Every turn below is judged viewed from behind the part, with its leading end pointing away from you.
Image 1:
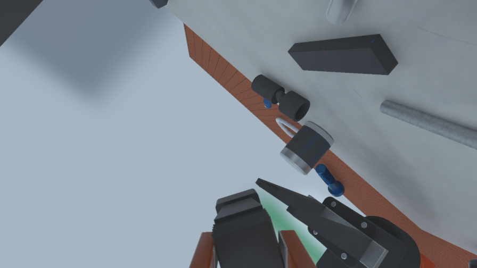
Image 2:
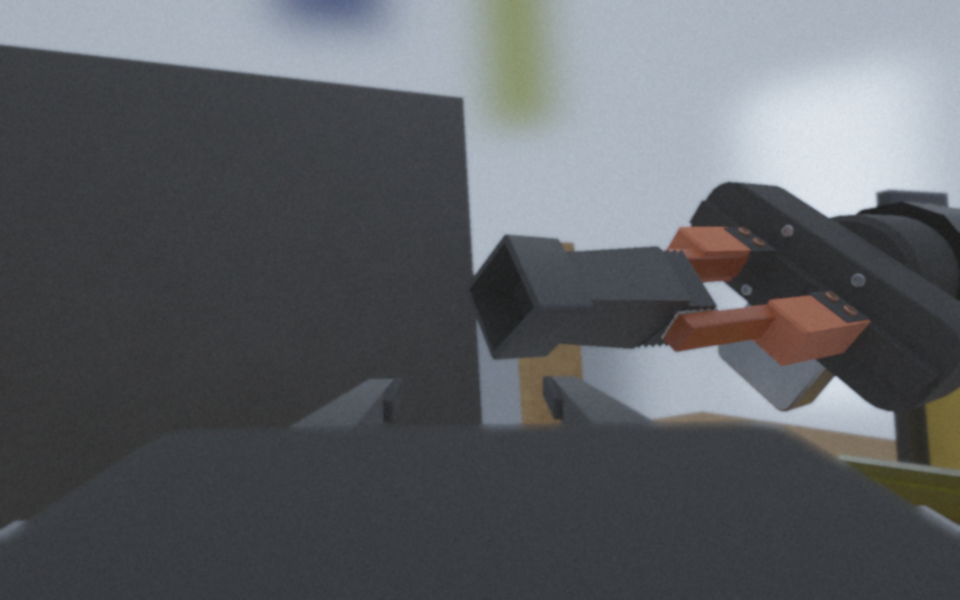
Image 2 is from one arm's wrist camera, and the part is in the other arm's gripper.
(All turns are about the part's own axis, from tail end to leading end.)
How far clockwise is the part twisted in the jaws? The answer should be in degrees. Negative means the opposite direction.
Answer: -16

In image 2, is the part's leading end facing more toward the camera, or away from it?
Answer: toward
